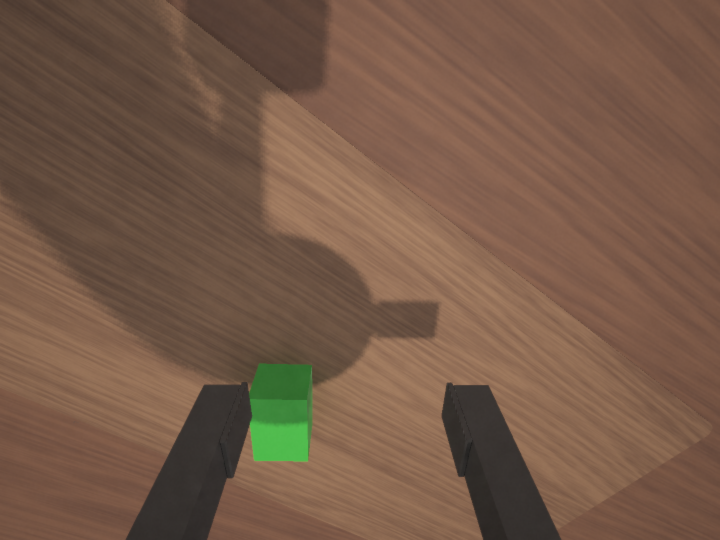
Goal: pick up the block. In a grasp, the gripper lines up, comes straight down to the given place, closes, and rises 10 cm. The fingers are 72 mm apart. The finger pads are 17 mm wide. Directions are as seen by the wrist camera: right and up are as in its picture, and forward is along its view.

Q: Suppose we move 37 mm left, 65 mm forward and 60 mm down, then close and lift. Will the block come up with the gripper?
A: No.

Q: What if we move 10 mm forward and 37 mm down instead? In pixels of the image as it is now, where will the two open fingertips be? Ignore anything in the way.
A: [257, 482] and [437, 481]

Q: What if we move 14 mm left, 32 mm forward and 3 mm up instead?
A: [240, 368] and [397, 368]

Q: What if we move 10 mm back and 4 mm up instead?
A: [242, 396] and [449, 396]

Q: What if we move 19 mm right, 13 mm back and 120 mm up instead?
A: [294, 52] and [508, 59]

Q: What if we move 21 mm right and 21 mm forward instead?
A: [313, 381] and [479, 381]

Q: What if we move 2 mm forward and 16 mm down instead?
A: [251, 441] and [442, 440]
